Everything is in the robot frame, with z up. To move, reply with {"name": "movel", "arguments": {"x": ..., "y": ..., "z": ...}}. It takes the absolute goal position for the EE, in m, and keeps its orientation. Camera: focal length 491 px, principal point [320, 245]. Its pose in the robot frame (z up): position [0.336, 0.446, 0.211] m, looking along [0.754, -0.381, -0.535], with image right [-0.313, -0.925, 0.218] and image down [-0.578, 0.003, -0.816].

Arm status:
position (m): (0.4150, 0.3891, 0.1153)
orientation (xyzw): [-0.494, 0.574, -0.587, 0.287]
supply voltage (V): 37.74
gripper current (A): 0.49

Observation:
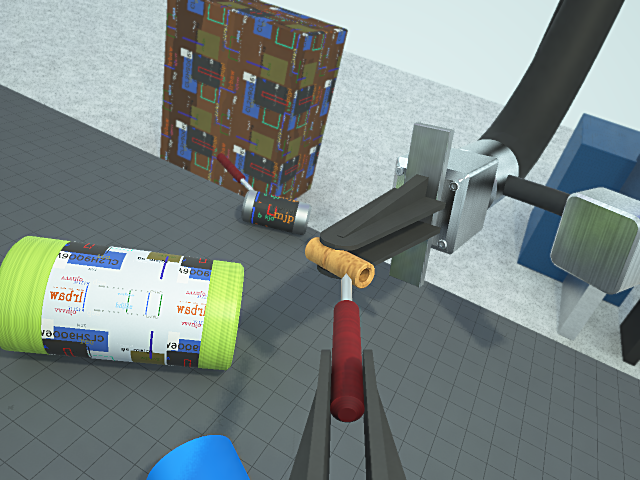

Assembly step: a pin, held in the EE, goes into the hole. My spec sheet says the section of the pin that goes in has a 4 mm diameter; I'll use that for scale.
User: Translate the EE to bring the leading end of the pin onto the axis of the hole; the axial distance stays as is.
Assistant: {"name": "movel", "arguments": {"x": 0.4180, "y": 0.3782, "z": 0.1113}}
